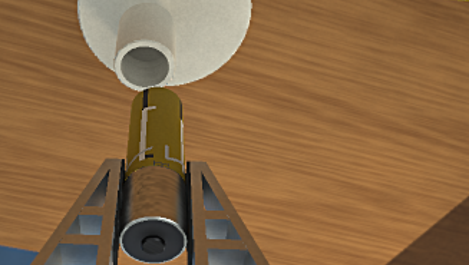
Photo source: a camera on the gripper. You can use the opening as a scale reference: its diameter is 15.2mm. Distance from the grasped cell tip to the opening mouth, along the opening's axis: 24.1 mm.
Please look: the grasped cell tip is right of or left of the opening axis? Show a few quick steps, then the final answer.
Tip at (156, 108), opening at (144, 67)
Gap along the axis ≈ 24.1 mm
Pushed straight in, it lands at (158, 56)
Its miss has a component of 13.4 px right
Scale that way ≈ 3.24 px/mm
Offset = 13.4 / 3.24 = 4.1 mm
Answer: Right

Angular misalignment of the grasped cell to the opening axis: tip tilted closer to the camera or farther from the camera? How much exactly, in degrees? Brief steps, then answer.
Tip at (156, 108)
50 mm back along its center line: (153, 242)
If it were straight, that would be at (151, 261)
The difference has a component of 17.5 px closer to the camera
At about 2.64 px/mm, that's 17.5 / 2.64 = 6.6 mm
Its back end leans asin(6.6 / 50) = 8° that way, so its tip points farther from the camera
Answer: Farther, 8°

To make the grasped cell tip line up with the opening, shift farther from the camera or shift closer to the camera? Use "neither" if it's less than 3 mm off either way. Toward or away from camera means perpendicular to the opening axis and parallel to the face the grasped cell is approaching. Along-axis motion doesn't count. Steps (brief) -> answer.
Tip at (156, 108), opening at (144, 67)
Gap along the axis ≈ 24.1 mm
Pushed straight in, it lands at (158, 56)
Its miss has a component of 11.3 px closer to the camera
Scale that way ≈ 2.73 px/mm
Offset = 11.3 / 2.73 = 4.1 mm
Answer: Farther

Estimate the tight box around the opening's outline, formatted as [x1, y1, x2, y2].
[120, 46, 169, 87]

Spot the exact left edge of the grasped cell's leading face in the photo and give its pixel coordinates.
(131, 107)

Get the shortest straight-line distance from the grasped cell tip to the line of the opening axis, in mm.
5.8 mm
